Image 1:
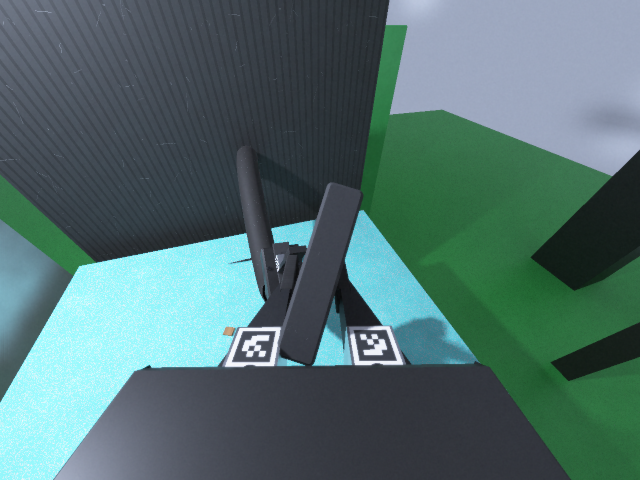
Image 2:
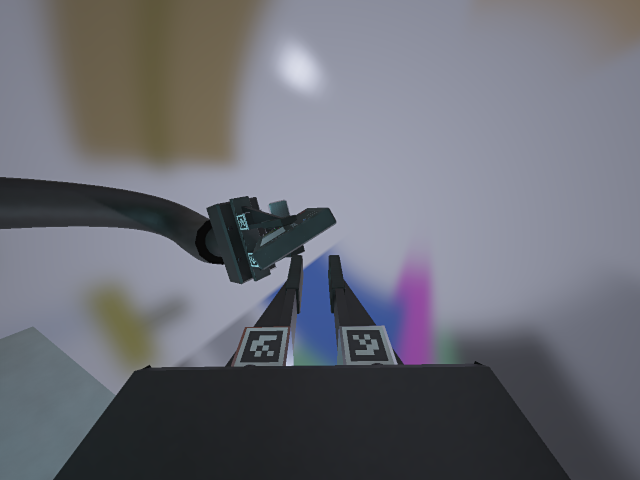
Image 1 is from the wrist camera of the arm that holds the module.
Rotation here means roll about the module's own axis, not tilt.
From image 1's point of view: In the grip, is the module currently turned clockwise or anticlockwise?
Clockwise
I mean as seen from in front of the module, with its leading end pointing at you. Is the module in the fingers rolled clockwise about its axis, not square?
No
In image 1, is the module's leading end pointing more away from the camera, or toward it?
Away
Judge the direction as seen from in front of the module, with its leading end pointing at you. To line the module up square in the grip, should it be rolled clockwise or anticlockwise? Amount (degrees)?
Clockwise, 18°
